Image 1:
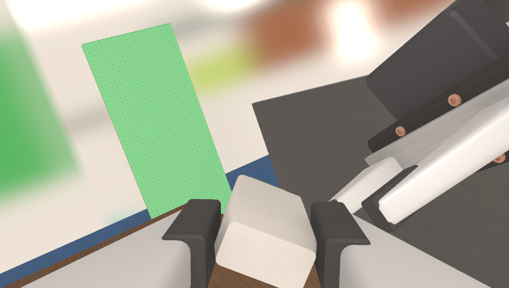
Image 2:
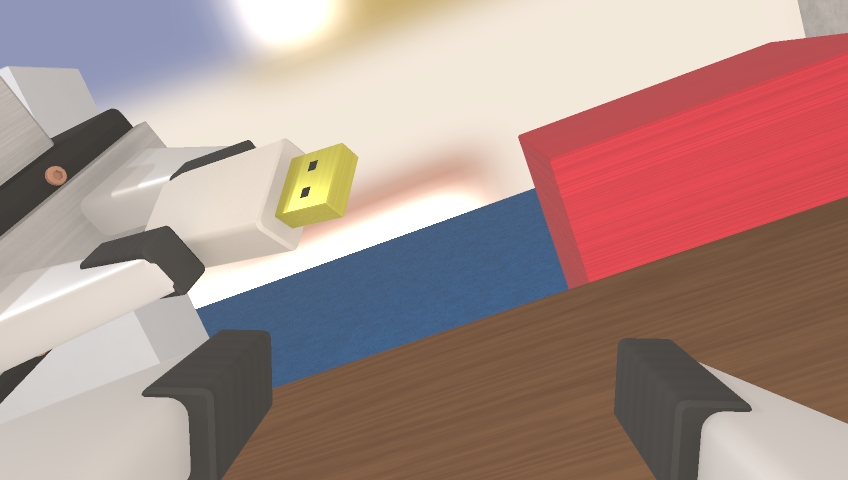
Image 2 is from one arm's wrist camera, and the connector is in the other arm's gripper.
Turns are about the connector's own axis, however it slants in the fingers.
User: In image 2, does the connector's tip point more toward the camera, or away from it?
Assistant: toward
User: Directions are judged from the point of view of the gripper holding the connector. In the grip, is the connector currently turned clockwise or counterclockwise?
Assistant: clockwise
